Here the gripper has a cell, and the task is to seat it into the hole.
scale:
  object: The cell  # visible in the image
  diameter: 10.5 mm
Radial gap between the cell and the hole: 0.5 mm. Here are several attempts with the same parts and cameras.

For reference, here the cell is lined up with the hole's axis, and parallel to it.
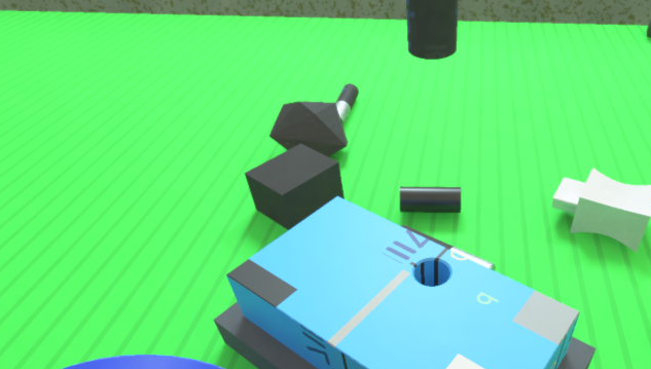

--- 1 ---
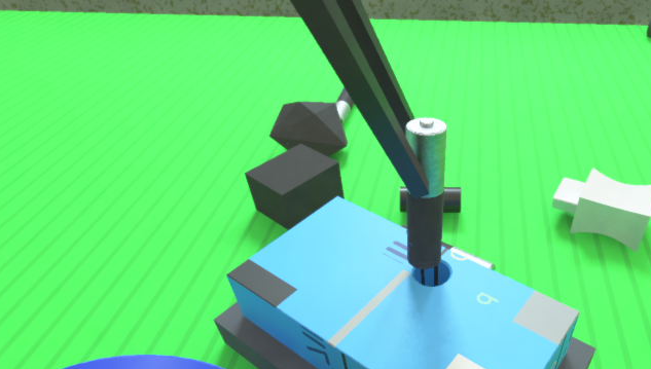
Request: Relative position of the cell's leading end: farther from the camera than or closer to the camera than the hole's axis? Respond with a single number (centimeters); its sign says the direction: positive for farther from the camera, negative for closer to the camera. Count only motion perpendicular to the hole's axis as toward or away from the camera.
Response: 0.17
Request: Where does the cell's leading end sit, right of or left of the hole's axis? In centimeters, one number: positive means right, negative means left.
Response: -0.24
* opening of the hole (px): (432, 271)

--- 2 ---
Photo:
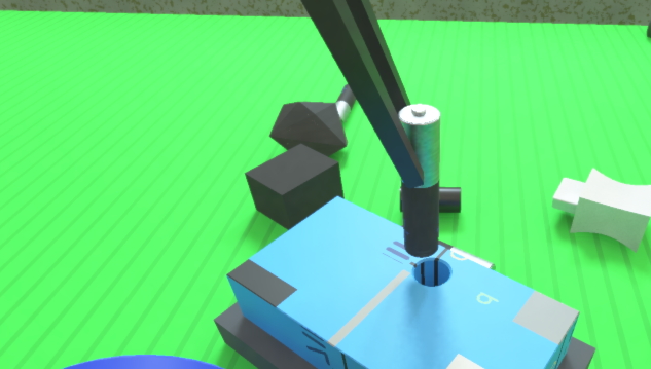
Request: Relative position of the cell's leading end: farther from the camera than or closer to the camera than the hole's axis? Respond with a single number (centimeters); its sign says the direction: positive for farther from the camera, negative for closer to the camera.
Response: 0.23
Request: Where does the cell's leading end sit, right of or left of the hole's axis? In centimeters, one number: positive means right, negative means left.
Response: -0.32
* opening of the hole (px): (432, 271)

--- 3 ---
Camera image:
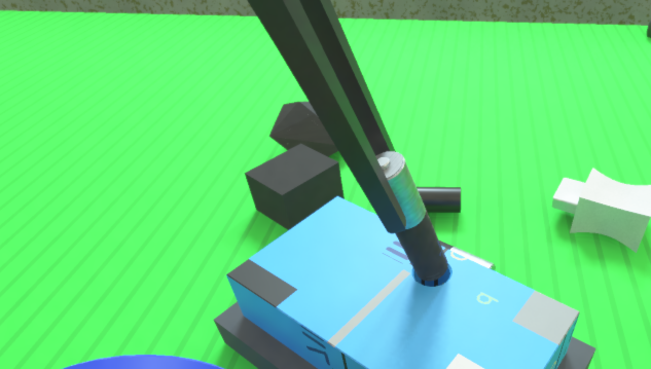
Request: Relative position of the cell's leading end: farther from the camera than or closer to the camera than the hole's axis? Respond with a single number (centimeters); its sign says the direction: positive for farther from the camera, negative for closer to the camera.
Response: 0.00
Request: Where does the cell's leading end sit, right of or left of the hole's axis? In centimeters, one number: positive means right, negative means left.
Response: 0.00
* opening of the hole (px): (432, 271)

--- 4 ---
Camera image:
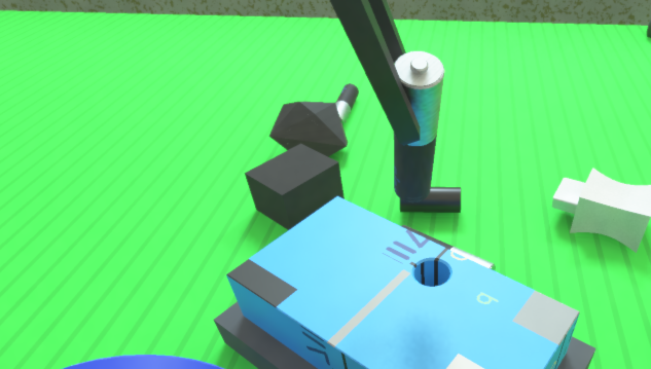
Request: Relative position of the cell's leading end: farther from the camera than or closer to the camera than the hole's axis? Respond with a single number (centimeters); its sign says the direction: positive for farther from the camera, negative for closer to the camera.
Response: 0.73
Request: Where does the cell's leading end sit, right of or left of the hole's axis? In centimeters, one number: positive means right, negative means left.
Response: -0.55
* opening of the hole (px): (432, 271)

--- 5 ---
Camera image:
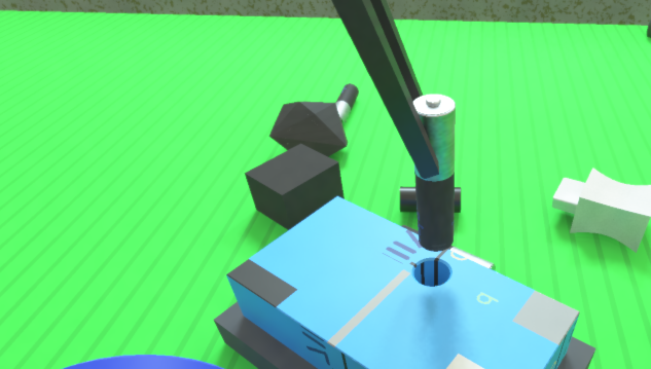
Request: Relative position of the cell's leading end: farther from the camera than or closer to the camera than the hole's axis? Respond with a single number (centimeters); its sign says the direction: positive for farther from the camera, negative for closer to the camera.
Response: 0.14
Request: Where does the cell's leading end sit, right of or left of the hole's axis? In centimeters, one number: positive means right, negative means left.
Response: 0.12
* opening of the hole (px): (432, 271)

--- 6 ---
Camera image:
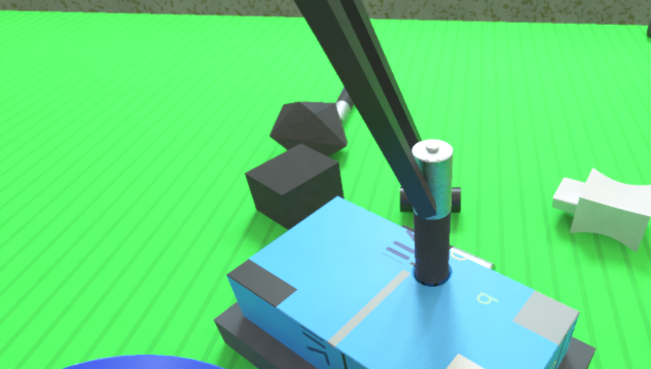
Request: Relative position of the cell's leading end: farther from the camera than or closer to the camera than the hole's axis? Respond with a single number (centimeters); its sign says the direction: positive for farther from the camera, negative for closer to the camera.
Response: -0.04
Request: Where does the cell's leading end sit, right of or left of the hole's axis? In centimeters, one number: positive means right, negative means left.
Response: 0.00
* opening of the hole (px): (432, 271)

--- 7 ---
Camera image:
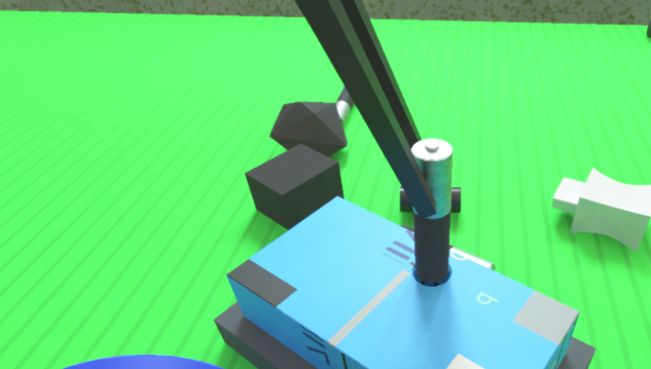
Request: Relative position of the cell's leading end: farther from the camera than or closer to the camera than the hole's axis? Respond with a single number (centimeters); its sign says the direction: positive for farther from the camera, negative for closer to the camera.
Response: 0.00
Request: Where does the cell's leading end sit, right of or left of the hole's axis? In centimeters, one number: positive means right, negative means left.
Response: 0.00
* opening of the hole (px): (432, 271)
